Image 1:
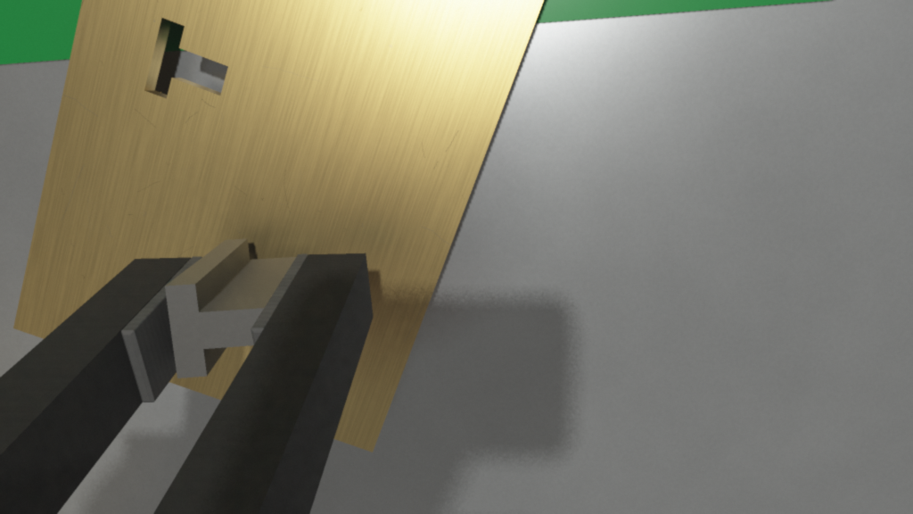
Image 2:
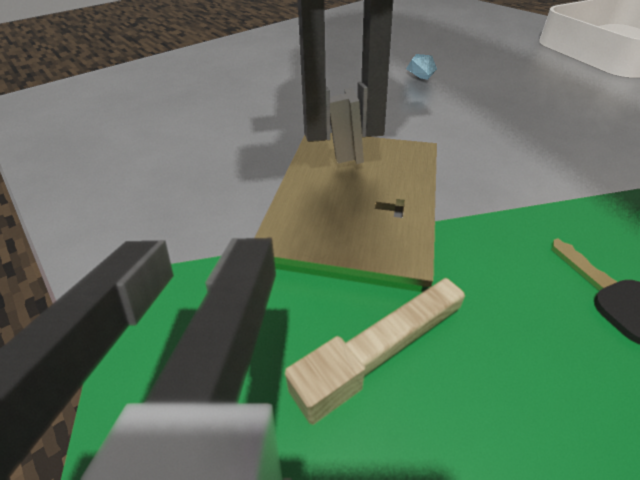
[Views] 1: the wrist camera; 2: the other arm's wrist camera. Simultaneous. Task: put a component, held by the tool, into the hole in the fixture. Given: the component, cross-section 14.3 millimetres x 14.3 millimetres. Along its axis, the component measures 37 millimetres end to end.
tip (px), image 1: (265, 272)
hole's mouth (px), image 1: (188, 67)
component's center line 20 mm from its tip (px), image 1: (245, 298)
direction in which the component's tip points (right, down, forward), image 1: [-0.10, -0.20, 0.97]
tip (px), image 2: (348, 158)
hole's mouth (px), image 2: (389, 206)
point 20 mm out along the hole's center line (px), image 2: (393, 174)
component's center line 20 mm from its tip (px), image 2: (345, 127)
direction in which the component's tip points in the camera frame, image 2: [0.15, 0.66, 0.74]
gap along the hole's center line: 4.9 mm
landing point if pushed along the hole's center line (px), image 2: (348, 165)
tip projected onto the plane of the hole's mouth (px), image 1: (272, 266)

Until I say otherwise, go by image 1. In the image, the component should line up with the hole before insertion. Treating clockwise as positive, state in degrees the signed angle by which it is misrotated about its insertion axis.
-23°

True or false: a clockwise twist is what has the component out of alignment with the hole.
False

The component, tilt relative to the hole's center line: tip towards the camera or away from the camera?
away
